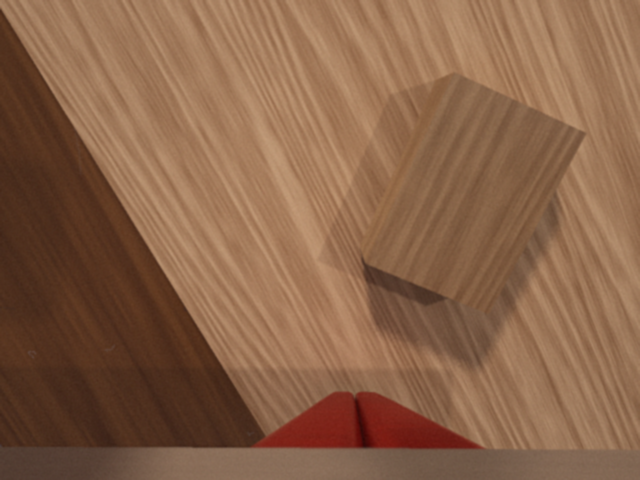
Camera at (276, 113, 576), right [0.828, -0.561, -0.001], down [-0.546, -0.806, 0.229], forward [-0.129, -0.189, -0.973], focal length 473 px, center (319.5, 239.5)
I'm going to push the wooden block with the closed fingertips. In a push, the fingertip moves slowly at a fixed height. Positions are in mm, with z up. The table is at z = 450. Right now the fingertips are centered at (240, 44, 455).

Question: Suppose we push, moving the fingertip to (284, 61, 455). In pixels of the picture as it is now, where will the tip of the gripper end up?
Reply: (455, 276)

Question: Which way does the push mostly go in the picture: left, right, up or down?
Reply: up

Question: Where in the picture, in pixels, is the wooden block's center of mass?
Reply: (462, 195)

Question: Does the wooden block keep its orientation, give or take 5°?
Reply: No.

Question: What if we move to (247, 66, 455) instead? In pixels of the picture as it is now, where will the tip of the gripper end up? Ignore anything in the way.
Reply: (329, 335)

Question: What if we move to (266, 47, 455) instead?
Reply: (425, 351)
